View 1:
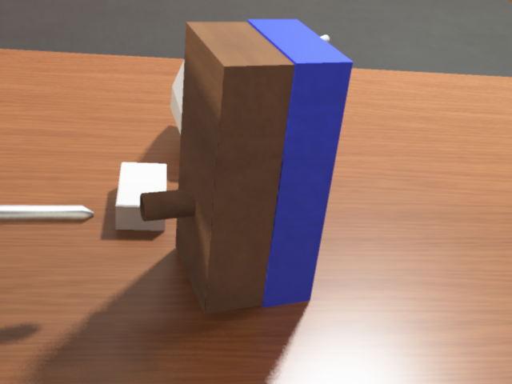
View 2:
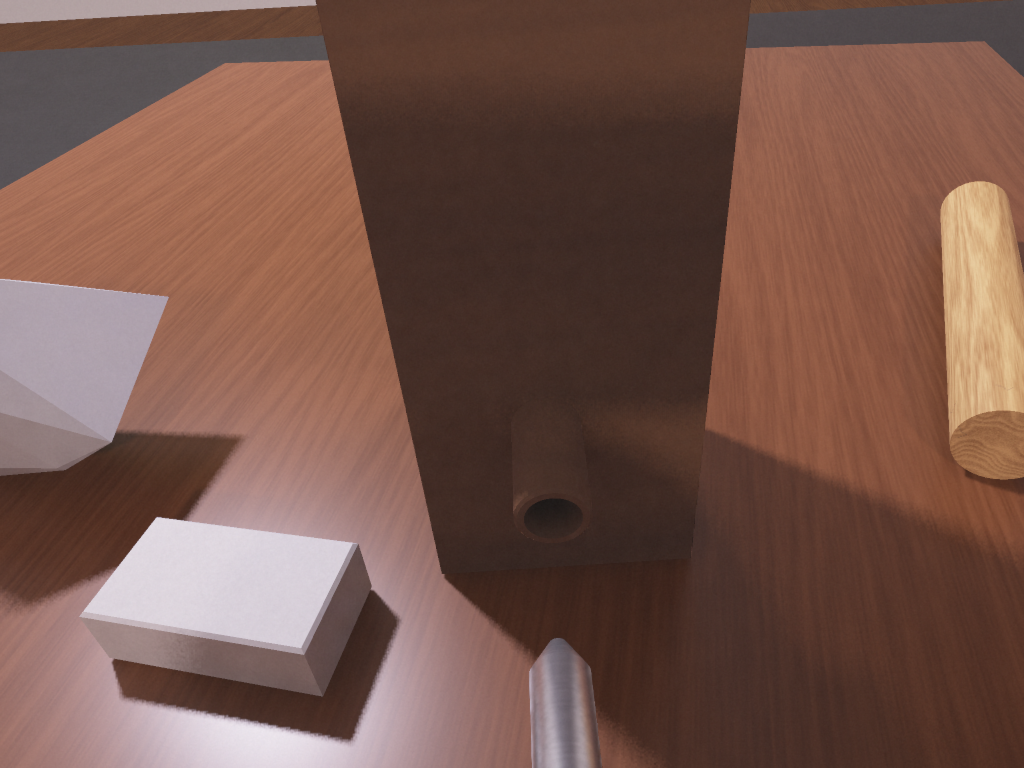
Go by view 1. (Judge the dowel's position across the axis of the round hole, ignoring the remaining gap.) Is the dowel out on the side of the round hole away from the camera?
Yes
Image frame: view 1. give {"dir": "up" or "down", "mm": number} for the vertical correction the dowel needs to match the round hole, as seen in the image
{"dir": "up", "mm": 0.9}
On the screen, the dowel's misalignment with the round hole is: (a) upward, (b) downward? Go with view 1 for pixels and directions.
(b) downward
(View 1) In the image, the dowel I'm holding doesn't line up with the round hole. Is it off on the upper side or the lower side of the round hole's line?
lower
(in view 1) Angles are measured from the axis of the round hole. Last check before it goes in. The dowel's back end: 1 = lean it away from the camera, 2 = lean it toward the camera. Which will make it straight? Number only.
1
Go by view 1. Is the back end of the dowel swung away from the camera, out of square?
No
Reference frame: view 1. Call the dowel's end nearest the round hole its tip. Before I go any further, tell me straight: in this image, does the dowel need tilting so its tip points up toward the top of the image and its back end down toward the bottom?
Yes
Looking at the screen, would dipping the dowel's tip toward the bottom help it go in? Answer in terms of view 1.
No
